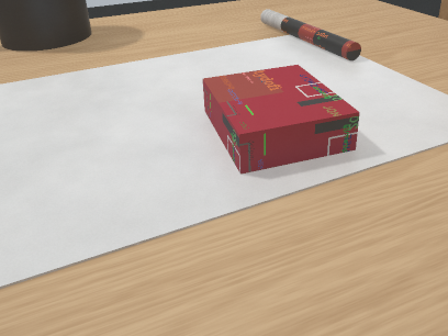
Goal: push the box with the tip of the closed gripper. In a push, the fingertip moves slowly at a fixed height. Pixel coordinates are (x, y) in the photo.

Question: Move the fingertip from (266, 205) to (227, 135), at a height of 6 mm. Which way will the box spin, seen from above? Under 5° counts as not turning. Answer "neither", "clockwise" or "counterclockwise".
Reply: clockwise

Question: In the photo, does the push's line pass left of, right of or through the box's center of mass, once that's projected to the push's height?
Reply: Left of it

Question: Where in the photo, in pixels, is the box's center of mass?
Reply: (273, 111)

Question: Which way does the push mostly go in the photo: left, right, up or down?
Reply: up
